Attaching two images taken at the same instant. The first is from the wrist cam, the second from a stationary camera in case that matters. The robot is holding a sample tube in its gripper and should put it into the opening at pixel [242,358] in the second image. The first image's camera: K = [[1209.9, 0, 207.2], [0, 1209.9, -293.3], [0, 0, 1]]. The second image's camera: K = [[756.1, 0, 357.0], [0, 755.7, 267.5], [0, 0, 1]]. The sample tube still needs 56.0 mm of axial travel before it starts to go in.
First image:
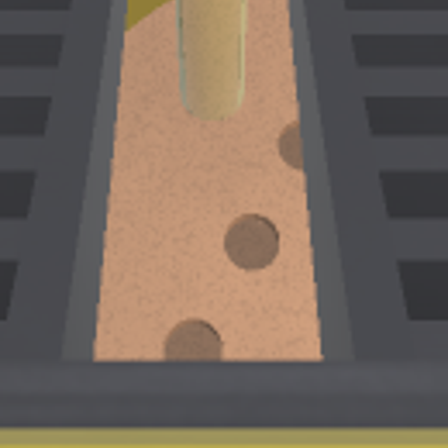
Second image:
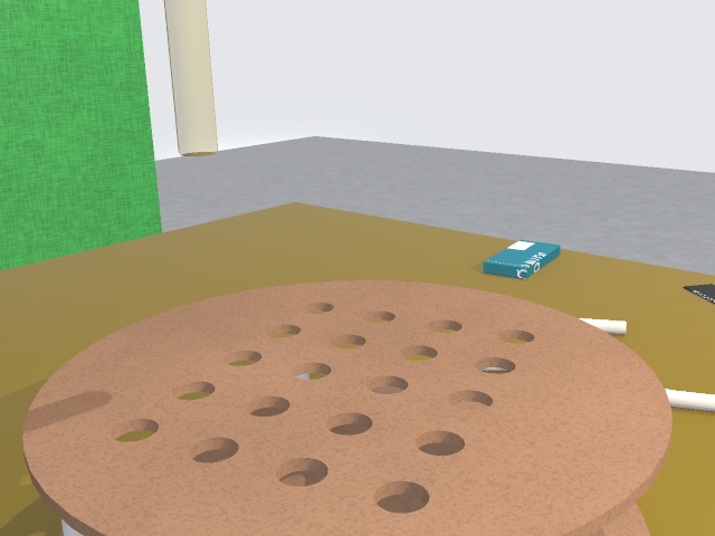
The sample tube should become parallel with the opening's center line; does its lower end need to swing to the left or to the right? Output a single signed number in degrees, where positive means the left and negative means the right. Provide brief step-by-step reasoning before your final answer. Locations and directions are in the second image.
Lower end at [198, 154]
30 mm back along its center line: [187, 31]
If it were straight, that would be at [188, 31]
The difference has a component of 0.6 px to the left
At about 4.18 px/mm, that's 0.6 / 4.18 = 0.1 mm
Its back end leans asin(0.1 / 30) = 0° that way
Answer: 0

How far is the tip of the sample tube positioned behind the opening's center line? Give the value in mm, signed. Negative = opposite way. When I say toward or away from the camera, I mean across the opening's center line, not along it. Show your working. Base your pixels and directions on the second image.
The second image: lower end at [198, 154], opening at [242, 358]
The first image: lower end at [212, 93], opening at [251, 241]
Let g be the gap along the axis, d the offset away from the second image's camera, and s the offset to the right in the second image
s ≈ -7.2 mm
In the second image it looks 52.6 mm out along the axis: 0.92 g + 0.39 d + 0.01 s = 52.6
In the first image it looks 20.5 mm out along the axis: 0.34 g + 0.92 d + 0.19 s = 20.5
Solving: g = 55.9 mm, d = 3.1 mm
Answer: 3.1
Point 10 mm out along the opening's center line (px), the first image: [253, 221]
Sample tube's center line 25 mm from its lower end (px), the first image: [210, 9]
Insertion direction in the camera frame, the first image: [0.00, 0.69, 0.72]
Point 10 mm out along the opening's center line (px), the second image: [239, 324]
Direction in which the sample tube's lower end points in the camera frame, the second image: [0.03, 0.96, 0.27]
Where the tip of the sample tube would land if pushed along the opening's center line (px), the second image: [215, 356]
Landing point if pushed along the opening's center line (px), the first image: [212, 229]

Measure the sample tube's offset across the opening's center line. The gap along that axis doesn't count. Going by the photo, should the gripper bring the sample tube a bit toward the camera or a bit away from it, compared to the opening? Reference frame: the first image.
A bit toward the camera, 1.9 mm.

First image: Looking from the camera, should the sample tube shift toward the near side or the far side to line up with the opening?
Near side
